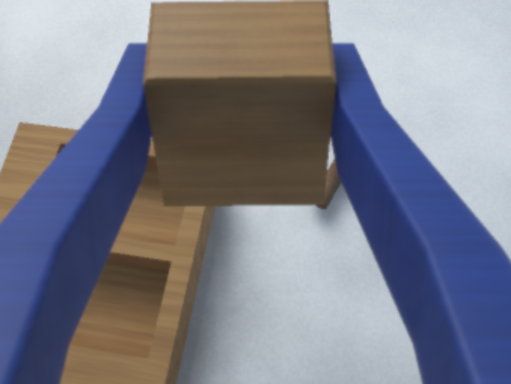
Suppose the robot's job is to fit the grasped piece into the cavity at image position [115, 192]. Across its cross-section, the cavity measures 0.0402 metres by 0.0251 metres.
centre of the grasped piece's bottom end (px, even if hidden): x=243, y=167
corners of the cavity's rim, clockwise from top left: x=60, y=143, x=195, y=161, x=175, y=245, x=32, y=224
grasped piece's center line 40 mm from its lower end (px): x=240, y=61
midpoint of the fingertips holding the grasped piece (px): x=241, y=75
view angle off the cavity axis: 29 deg
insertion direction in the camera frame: [0.07, 0.59, 0.80]
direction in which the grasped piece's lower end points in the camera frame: [0.02, 0.66, 0.75]
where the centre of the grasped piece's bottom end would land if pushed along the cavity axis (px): x=251, y=219
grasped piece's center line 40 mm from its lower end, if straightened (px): x=229, y=75
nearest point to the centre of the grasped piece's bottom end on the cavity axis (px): x=92, y=139
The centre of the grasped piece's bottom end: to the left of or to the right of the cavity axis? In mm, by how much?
right, 33.1 mm
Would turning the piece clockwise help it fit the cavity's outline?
Yes.
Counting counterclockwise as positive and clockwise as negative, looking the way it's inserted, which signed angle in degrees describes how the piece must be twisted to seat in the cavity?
-11°
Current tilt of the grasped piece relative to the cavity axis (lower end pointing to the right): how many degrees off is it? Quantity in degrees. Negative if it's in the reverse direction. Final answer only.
-4
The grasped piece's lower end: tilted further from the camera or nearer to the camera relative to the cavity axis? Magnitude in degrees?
nearer, 4 deg
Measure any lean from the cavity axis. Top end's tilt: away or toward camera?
away
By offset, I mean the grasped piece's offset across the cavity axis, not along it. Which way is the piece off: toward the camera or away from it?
Toward the camera, 20.0 mm.
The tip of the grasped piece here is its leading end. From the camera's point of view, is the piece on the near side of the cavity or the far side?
The near side.
